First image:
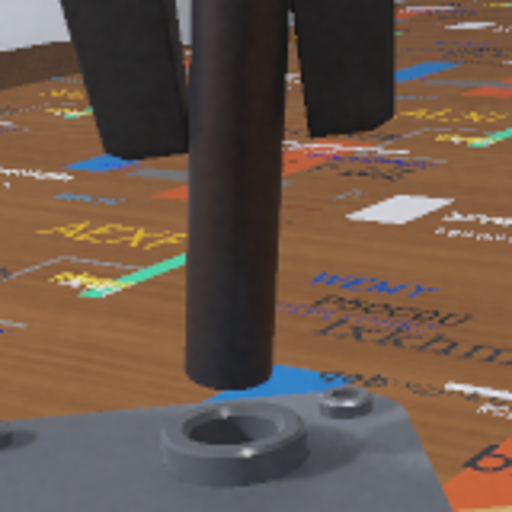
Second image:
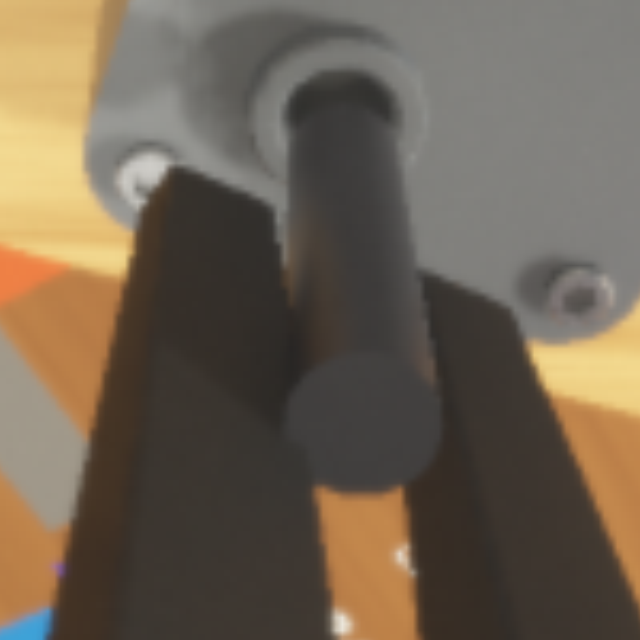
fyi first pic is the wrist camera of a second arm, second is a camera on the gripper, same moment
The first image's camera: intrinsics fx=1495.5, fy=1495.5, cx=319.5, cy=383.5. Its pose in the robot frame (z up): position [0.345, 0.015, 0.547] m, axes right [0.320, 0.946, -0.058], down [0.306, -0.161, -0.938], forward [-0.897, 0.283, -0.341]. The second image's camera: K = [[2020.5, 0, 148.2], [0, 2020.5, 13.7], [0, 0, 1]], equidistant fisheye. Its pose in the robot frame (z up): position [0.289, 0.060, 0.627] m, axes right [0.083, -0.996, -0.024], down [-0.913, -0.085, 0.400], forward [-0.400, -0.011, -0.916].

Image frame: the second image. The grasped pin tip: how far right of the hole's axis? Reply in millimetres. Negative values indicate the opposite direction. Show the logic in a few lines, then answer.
Tip at [343, 157], hole at [338, 123]
Gap along the axis ≈ 5.2 mm
Pushed straight in, it lands at [338, 123]
Its miss has a component of 0.2 px right
Scale that way ≈ 14.11 px/mm
Offset = 0.2 / 14.11 = 0.0 mm
So: 0.0
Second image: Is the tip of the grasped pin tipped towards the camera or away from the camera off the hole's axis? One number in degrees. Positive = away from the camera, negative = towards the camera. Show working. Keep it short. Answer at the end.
If it were straight, the grasped pin would be seen about 28° from end-on
It's seen about 17° from end-on
Its back end leans 28 - 17 = 11° towards the camera, so its tip points away from the camera
So: 11
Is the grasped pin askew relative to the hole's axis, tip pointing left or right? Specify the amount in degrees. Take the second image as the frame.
1 degree right
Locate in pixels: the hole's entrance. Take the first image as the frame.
[233, 425]
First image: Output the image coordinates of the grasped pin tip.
[228, 369]
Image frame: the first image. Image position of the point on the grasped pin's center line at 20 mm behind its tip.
[235, 151]
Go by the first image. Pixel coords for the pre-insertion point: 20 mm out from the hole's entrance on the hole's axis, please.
[214, 203]
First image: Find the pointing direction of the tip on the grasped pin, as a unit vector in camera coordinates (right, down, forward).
[-0.06, 0.88, 0.48]
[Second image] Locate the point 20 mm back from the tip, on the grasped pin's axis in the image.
[350, 256]
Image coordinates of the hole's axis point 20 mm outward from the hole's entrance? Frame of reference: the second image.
[357, 268]
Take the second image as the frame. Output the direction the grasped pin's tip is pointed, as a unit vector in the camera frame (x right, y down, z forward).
[0.07, -0.22, 0.97]
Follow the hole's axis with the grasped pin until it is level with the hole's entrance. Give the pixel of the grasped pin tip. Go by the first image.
[233, 425]
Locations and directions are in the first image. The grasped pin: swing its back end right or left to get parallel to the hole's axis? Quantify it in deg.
6 degrees left
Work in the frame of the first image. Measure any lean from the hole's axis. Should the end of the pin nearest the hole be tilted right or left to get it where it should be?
right
